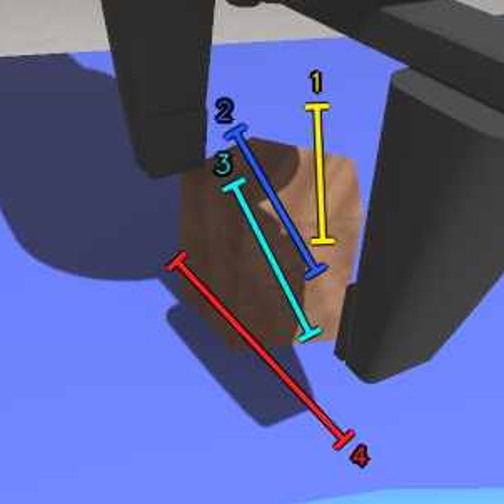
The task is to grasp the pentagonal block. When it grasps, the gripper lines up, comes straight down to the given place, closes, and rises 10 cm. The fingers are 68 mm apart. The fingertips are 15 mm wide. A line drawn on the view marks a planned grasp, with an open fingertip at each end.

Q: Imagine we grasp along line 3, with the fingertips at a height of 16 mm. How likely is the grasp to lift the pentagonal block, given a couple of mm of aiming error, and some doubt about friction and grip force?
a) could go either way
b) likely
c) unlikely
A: b
